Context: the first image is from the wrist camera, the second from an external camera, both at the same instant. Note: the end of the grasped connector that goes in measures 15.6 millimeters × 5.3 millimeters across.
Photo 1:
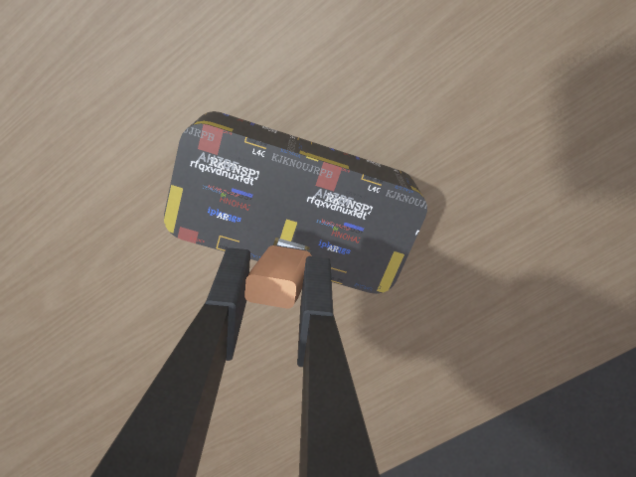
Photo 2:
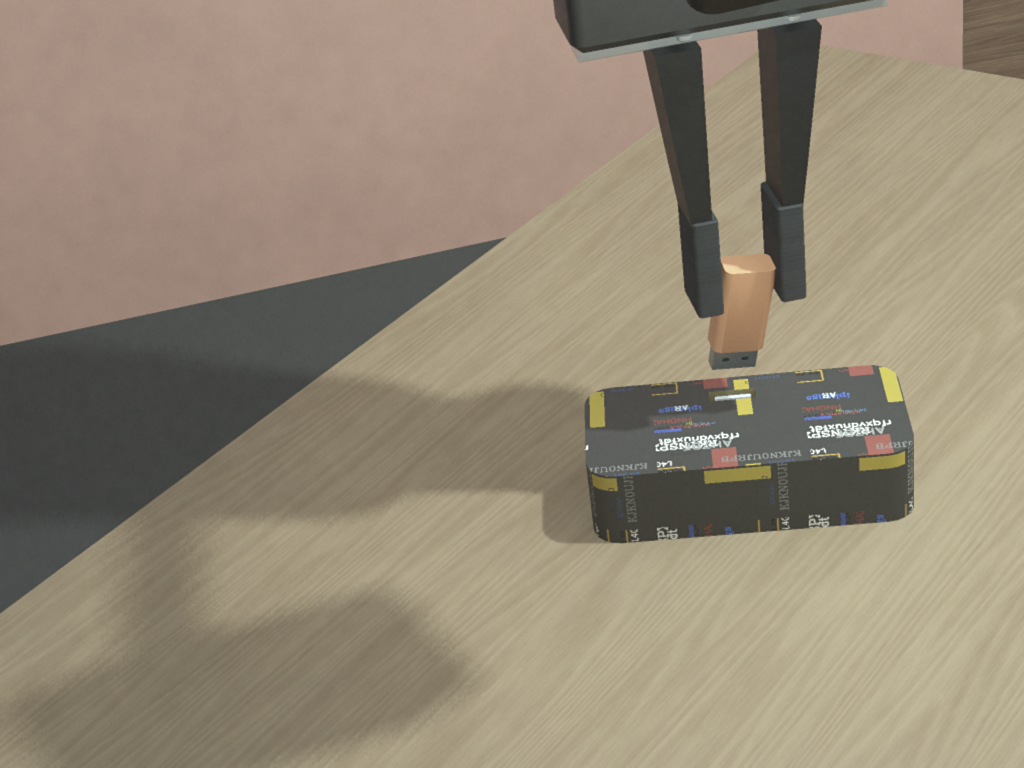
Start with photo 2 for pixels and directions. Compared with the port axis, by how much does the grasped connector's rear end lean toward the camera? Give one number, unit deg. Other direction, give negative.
6

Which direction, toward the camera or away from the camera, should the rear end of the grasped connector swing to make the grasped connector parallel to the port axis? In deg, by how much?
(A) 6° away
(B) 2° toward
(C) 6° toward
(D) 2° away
A

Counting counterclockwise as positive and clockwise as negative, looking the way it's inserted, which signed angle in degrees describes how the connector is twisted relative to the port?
11°

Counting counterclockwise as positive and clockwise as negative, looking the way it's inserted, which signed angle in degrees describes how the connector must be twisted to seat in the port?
-11°

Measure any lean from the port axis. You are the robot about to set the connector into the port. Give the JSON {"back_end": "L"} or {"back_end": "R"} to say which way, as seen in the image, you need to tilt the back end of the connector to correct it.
{"back_end": "L"}

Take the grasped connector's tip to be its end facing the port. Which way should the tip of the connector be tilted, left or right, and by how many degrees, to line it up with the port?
Right, 10 degrees

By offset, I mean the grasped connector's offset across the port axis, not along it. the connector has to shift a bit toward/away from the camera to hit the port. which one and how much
away, 5.7 mm
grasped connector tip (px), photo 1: [292, 253]
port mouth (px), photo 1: [291, 247]
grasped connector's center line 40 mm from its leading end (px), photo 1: [271, 288]
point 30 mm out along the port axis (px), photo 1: [287, 280]
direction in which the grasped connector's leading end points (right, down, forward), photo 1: [0.12, -0.27, 0.96]
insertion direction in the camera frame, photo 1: [-0.01, -0.42, 0.91]
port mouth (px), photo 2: [732, 394]
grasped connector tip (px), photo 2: [731, 364]
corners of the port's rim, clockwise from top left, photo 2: [708, 392], [755, 388], [756, 397], [710, 401]
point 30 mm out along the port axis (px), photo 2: [727, 322]
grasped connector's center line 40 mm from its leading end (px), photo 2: [747, 270]
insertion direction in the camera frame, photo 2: [0.12, 0.83, 0.54]
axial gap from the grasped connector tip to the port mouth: 16.5 mm
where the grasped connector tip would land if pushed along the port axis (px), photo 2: [734, 403]
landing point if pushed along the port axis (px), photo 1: [294, 237]

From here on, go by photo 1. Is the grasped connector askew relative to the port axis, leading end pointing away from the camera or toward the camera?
away

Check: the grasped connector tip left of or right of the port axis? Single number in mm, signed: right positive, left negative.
1.0

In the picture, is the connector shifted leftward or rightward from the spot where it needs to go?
It's shifted rightward.

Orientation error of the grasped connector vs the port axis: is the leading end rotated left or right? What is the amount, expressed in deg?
right, 9°
